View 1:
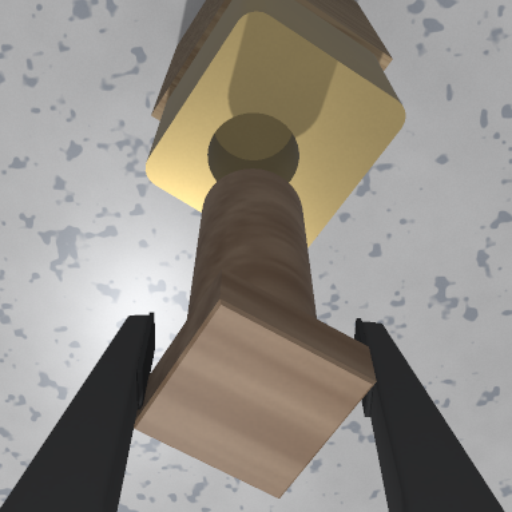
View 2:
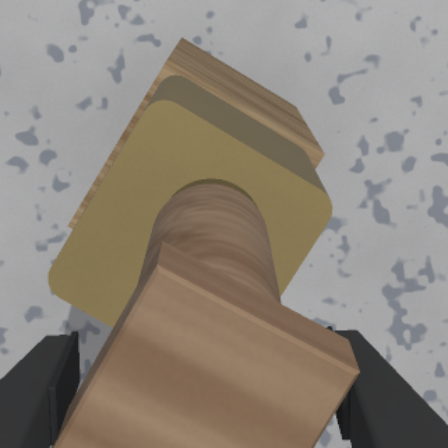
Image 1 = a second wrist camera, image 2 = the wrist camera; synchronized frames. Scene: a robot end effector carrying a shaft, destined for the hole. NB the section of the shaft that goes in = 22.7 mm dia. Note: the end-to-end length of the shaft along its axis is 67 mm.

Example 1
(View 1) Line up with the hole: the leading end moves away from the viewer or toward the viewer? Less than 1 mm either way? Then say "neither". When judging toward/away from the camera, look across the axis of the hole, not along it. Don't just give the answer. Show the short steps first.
View 1: leading end at [252, 215], hole at [253, 156]
View 2: leading end at [209, 241], hole at [211, 228]
Let g be the gap along the axis, d the offset away from view 1's camera, and s the offset to the right in view 1
s ≈ -0.2 mm
In view 1 it looks 13.2 mm out along the axis: 0.36 g + 0.93 d = 13.2
In view 2 it looks 2.4 mm out along the axis: 0.29 g - 0.96 d + 0.07 s = 2.4
Solving: g = 24.2 mm, d = 4.8 mm
Answer: toward
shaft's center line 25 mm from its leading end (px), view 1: [252, 269]
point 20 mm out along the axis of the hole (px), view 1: [253, 188]
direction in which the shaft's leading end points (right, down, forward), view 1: [0.03, -0.40, 0.92]
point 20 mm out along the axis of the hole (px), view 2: [210, 257]
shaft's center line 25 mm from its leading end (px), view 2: [208, 287]
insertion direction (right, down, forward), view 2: [-0.02, -0.15, 0.99]
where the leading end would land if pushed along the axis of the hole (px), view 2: [211, 207]
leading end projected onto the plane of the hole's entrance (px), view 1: [252, 174]
